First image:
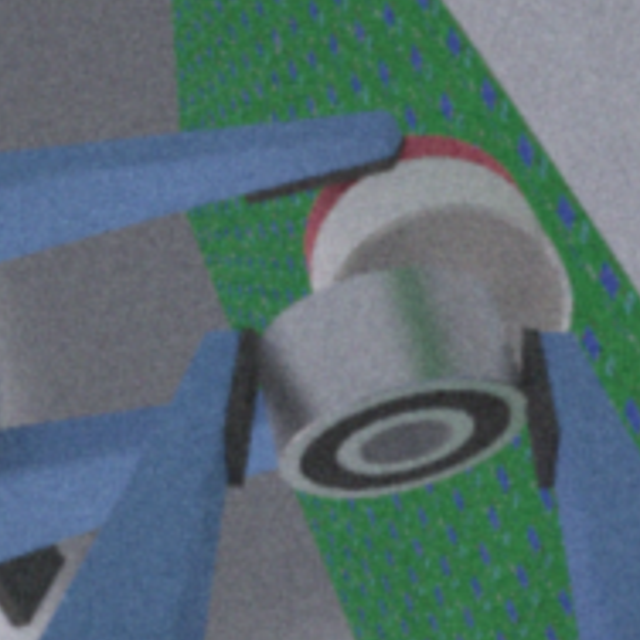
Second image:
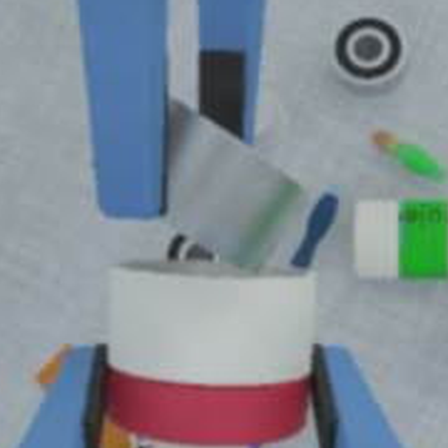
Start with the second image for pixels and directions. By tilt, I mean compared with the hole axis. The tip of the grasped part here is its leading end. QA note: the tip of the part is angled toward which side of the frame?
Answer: Left

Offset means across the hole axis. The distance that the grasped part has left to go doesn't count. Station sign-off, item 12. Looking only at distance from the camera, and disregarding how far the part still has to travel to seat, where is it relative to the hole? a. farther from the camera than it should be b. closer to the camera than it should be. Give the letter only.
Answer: b

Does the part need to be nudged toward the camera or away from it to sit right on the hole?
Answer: Away from it

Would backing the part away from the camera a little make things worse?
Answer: No

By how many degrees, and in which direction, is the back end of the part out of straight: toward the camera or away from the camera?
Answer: 4°, toward the camera

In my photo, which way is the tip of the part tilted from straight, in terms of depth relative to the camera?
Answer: Away from the camera

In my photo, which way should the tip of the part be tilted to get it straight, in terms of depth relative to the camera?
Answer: Toward the camera

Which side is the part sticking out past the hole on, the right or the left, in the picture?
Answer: left
